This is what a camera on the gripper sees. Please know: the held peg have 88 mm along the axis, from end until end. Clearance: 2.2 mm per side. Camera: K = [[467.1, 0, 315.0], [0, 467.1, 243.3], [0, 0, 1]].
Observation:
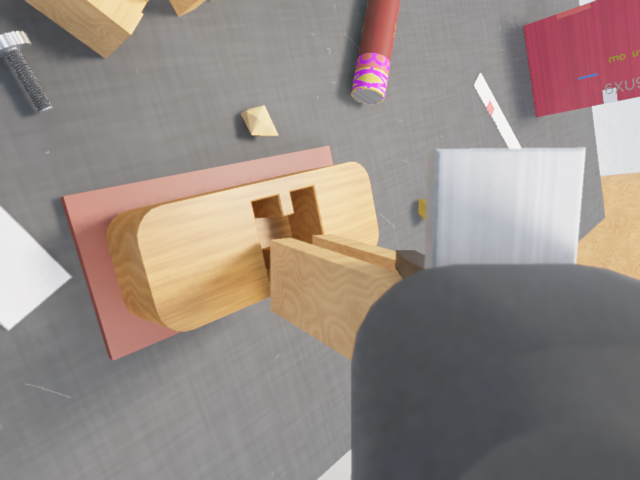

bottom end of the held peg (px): (301, 271)
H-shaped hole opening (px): (292, 231)
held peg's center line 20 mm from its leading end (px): (326, 281)
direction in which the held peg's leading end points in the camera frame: [-0.54, -0.17, 0.82]
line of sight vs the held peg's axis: 34°
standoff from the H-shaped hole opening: 0.55 cm
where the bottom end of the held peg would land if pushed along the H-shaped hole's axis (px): (294, 270)
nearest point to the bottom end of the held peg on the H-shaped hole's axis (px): (300, 231)
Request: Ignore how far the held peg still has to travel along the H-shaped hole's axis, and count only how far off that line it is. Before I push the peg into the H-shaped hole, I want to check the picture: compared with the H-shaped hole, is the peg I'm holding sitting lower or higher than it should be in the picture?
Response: lower
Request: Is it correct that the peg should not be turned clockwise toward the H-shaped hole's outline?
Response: Yes
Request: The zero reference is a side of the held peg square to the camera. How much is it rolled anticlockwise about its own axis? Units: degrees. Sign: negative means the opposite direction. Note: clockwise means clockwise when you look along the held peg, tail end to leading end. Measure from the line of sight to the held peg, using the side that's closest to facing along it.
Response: +26
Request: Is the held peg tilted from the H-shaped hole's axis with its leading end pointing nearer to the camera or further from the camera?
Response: further
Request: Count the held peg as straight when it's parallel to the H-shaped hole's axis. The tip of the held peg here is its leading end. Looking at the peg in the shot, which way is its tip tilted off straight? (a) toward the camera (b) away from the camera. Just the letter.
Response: b
